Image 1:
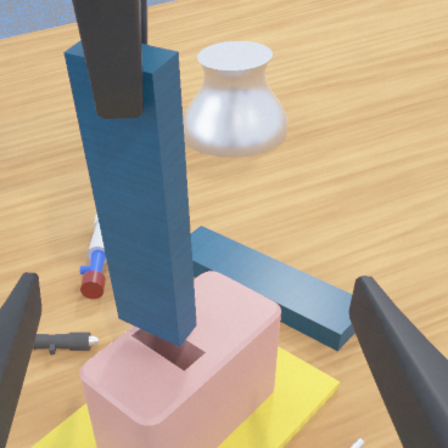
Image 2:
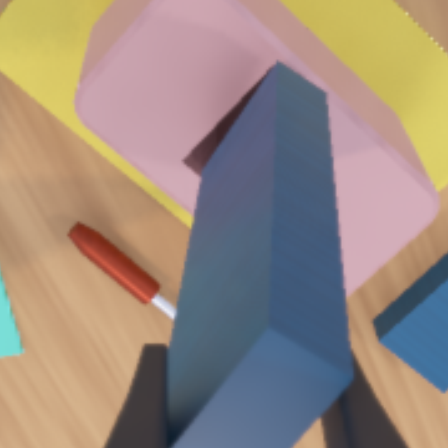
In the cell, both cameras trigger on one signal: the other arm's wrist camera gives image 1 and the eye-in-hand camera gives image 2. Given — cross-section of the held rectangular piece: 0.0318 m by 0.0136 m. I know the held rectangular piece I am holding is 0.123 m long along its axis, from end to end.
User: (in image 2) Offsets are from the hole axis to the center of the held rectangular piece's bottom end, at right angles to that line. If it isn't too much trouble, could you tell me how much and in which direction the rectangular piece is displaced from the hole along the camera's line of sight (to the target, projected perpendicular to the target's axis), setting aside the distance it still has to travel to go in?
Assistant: 3 mm toward the camera
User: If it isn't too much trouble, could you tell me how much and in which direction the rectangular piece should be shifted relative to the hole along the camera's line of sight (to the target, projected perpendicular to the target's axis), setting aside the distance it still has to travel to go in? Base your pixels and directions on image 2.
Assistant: 3 mm away from the camera
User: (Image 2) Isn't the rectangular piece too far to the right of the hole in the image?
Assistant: Yes
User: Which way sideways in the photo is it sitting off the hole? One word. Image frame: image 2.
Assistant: right
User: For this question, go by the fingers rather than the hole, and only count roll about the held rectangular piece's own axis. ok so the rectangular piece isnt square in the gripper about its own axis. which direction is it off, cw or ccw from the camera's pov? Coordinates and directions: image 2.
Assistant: cw
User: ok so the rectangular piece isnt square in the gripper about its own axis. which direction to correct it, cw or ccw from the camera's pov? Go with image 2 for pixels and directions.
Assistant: ccw
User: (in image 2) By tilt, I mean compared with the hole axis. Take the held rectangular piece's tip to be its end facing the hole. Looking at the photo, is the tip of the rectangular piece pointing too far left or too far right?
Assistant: It's pointing too far right.
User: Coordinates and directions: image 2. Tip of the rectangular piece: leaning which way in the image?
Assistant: Right
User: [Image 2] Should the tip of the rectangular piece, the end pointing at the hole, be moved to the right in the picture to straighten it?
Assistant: No
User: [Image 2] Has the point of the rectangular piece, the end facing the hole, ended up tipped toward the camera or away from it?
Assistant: Away from it
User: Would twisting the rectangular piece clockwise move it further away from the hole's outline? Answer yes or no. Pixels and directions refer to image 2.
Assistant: No
